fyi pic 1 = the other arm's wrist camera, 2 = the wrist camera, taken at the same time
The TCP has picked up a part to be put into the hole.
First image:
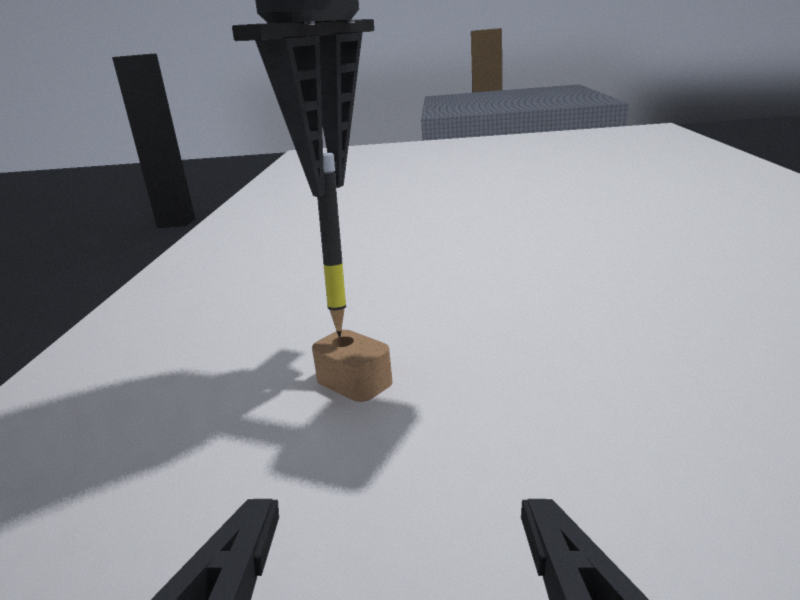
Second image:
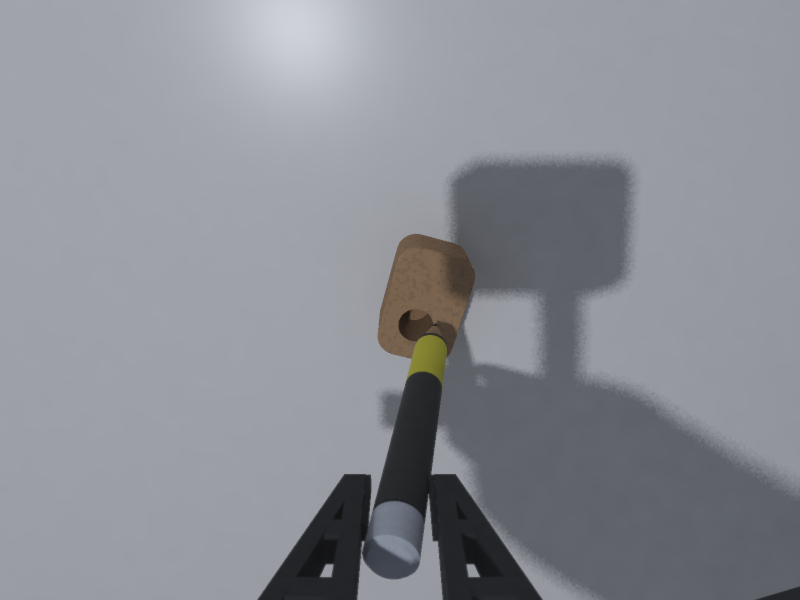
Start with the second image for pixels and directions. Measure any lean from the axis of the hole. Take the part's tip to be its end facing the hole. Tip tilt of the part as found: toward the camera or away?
As found, the tip is tilted 2° toward the camera.
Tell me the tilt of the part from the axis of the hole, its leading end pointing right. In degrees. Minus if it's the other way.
9
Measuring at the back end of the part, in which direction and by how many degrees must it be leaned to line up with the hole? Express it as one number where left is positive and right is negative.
-9°
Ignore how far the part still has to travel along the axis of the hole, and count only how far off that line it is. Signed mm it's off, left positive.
-7 mm
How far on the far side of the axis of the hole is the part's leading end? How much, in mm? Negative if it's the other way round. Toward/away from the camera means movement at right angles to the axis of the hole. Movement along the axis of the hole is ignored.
-2
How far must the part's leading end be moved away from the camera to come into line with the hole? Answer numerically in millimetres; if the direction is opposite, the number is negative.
2
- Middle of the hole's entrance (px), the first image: [342, 341]
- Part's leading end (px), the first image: [339, 337]
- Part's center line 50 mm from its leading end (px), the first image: [331, 249]
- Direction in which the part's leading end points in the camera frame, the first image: [0.05, 0.96, 0.28]
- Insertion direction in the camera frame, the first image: [0.08, 0.91, 0.42]
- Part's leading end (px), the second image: [435, 324]
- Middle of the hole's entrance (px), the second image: [415, 325]
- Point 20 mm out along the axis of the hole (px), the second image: [417, 348]
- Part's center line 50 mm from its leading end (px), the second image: [420, 403]
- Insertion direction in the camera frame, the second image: [0.00, -0.33, 0.94]
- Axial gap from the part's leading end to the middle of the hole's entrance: 7 mm
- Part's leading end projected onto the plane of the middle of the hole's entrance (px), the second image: [434, 317]
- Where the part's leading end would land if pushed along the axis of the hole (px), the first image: [341, 348]
